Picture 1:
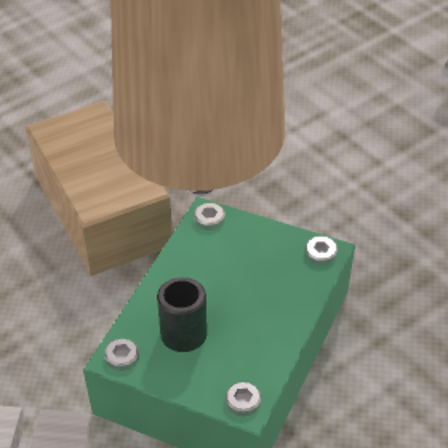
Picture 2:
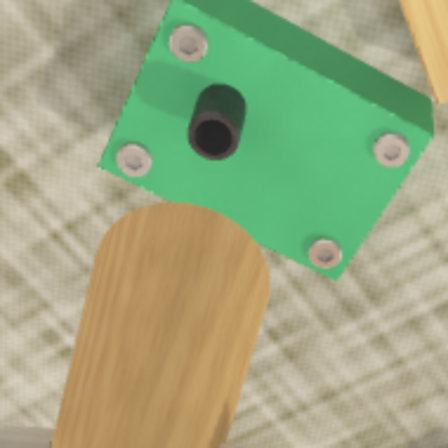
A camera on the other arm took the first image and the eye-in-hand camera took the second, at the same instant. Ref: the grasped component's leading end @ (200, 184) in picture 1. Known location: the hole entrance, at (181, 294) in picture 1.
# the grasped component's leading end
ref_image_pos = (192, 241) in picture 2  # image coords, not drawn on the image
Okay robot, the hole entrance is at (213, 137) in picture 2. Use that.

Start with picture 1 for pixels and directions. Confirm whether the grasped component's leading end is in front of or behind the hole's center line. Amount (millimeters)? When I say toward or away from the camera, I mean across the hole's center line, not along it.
0.1 mm behind
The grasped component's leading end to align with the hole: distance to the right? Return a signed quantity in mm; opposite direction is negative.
-4.1
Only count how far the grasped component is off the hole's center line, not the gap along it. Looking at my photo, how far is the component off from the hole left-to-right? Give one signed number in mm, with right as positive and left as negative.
+4.1 mm
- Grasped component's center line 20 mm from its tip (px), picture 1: (197, 77)
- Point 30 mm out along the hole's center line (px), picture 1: (173, 166)
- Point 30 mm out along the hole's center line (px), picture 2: (187, 231)
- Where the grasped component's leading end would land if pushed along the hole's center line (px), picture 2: (214, 160)
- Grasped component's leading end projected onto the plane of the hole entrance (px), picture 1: (204, 292)
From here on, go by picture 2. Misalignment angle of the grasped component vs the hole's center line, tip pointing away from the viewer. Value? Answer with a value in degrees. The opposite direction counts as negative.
0
